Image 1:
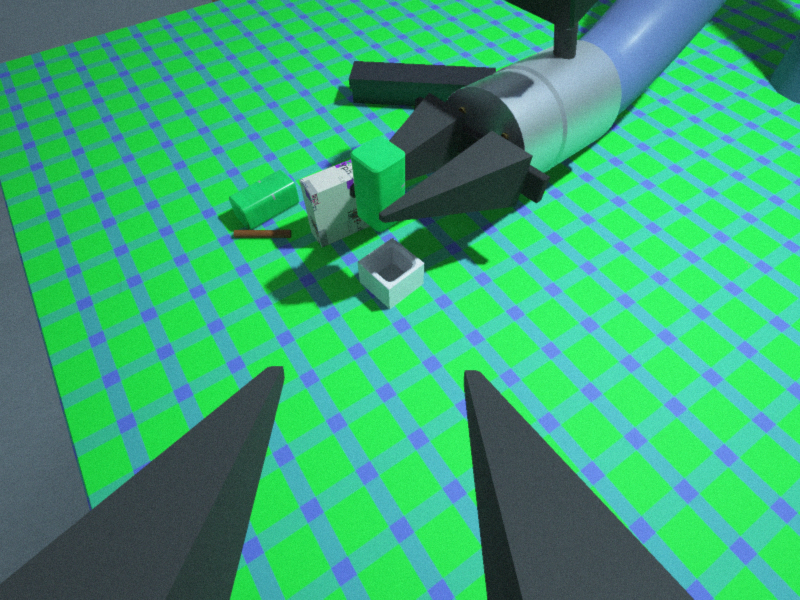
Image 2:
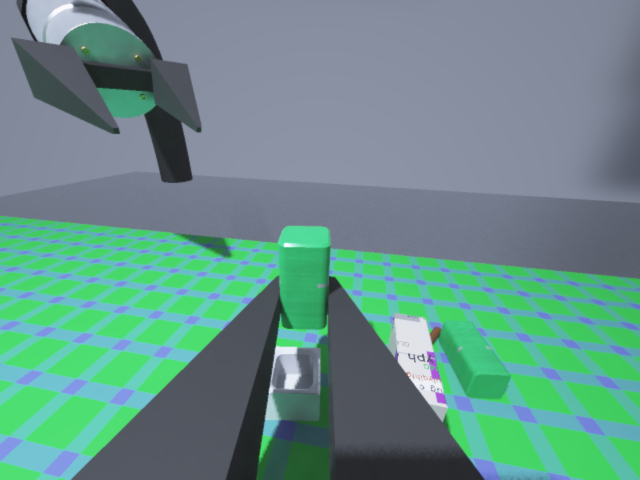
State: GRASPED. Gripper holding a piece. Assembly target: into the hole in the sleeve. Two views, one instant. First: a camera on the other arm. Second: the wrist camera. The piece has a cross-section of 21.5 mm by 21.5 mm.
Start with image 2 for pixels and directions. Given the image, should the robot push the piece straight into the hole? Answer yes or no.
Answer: No. Shift the piece 6 mm left. Then guide it straight in.
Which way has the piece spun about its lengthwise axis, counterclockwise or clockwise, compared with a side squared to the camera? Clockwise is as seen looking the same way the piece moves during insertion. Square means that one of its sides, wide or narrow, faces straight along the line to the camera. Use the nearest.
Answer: Clockwise
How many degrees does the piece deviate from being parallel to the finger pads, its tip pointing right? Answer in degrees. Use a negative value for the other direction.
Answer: -0.6
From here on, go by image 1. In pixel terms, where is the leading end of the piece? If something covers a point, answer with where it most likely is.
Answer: [381, 215]
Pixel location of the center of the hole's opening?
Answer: [390, 262]
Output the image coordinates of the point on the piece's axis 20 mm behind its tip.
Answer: [379, 188]
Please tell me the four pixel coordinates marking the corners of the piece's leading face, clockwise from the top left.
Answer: [357, 214], [382, 198], [405, 215], [379, 233]
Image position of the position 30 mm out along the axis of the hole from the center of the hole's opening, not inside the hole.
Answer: [389, 229]
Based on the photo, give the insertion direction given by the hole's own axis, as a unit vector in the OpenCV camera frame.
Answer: [0.01, 0.57, 0.82]
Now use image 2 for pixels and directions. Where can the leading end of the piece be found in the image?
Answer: [304, 315]
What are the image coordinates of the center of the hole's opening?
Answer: [293, 367]
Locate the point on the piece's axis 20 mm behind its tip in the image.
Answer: [305, 281]
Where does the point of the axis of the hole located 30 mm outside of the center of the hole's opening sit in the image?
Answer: [292, 325]
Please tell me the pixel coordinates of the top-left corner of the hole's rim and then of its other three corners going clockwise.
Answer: [276, 351], [314, 352], [312, 386], [270, 385]
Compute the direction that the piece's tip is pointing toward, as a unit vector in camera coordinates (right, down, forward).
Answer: [-0.03, 0.91, 0.40]
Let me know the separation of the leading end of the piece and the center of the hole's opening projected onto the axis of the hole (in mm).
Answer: 37
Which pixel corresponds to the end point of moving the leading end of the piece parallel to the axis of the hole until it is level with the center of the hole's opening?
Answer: [304, 367]
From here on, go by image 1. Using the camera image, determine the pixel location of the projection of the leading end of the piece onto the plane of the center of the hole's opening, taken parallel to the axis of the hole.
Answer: [384, 256]
